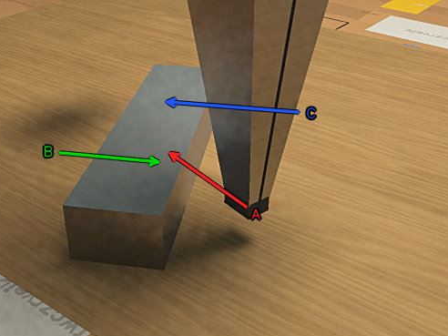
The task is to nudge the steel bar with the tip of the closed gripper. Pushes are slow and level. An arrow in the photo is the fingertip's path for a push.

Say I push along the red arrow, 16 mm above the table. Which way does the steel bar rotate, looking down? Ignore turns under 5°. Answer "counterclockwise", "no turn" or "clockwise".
clockwise
